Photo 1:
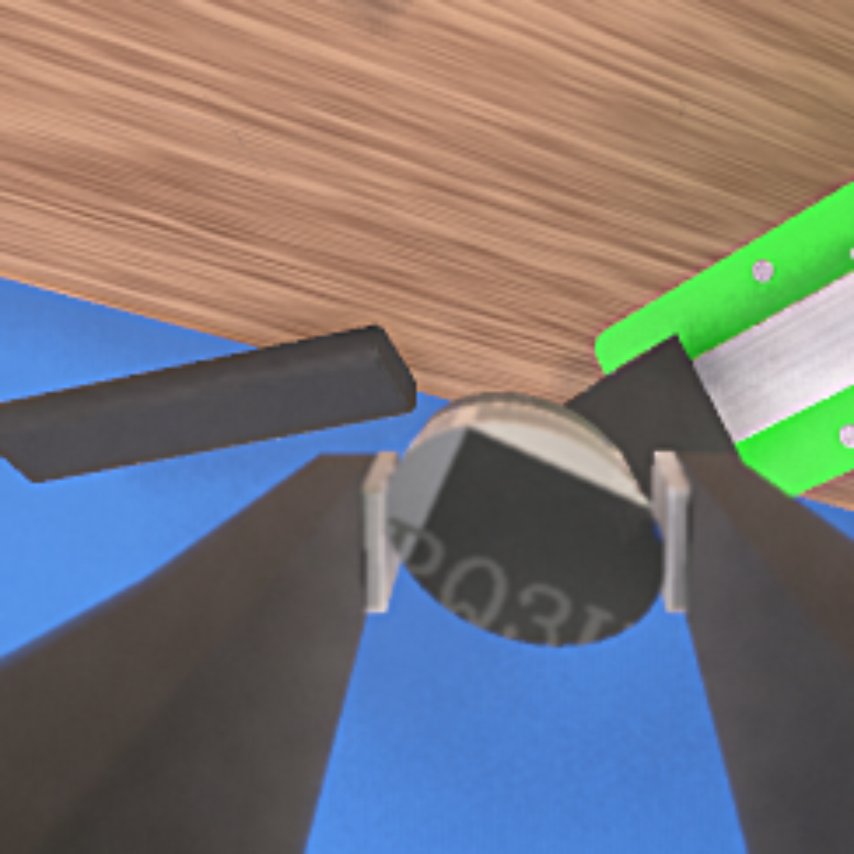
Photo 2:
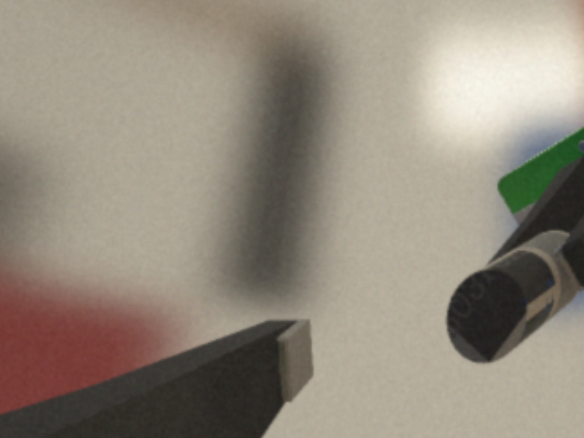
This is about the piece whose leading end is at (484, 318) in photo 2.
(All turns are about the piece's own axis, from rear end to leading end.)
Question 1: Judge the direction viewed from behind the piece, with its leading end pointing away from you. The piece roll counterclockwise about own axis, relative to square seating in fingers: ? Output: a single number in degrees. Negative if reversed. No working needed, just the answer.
-24
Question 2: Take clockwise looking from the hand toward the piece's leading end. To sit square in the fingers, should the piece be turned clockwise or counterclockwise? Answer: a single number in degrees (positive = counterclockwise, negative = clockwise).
24
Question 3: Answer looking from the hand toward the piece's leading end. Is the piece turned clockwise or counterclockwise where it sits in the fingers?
clockwise
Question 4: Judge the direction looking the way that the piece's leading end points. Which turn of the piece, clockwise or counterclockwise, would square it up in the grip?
counterclockwise
